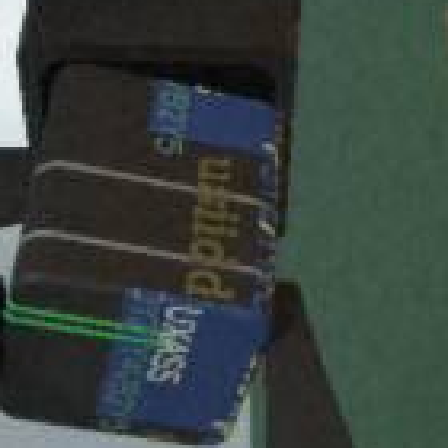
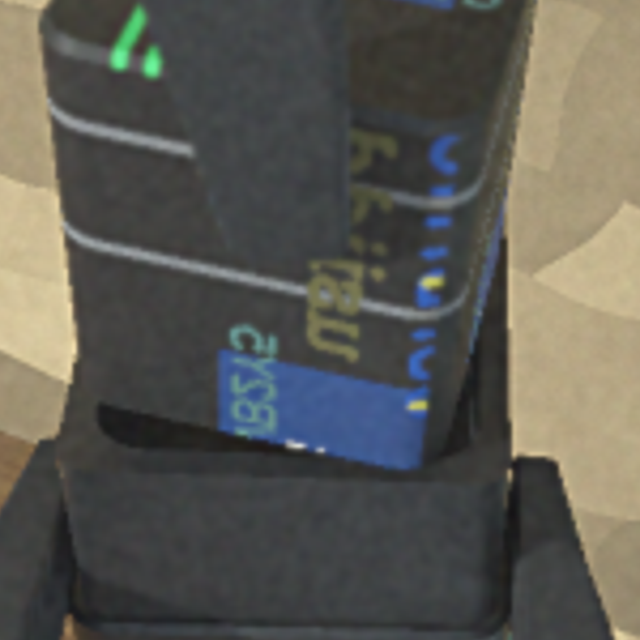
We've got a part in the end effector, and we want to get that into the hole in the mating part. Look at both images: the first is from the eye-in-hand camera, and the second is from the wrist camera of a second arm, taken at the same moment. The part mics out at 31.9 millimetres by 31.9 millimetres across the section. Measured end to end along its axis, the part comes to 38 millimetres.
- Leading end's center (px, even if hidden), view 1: (156, 158)
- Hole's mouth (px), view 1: (160, 150)
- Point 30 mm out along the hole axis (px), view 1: (151, 305)
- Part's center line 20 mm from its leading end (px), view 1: (142, 262)
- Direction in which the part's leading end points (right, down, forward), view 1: [0.00, -0.76, 0.65]
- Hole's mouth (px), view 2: (299, 320)
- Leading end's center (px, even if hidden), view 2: (300, 312)
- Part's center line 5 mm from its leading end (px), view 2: (302, 273)
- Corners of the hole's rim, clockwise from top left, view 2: (138, 196), (479, 213), (480, 460), (88, 447)
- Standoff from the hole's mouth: 1.6 mm
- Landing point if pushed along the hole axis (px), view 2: (301, 324)
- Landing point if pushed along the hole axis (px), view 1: (157, 151)
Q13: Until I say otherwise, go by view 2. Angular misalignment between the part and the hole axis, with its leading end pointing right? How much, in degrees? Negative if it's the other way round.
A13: -2.3
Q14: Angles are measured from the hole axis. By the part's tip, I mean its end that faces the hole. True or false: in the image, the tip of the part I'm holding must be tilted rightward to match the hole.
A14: True
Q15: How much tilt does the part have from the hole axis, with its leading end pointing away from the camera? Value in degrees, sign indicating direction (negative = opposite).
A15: 3.4
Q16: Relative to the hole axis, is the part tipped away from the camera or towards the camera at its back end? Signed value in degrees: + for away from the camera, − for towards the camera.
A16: -3.4
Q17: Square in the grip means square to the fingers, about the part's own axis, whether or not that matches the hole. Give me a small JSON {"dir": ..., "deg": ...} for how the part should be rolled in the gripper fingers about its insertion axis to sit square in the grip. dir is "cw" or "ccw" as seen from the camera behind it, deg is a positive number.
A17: {"dir": "ccw", "deg": 11.2}
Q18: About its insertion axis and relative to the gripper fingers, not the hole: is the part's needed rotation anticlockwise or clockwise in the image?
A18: anticlockwise
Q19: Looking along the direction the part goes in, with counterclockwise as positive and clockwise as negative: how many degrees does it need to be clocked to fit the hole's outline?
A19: 11.2°
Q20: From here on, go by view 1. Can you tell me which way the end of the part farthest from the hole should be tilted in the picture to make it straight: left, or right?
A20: Right
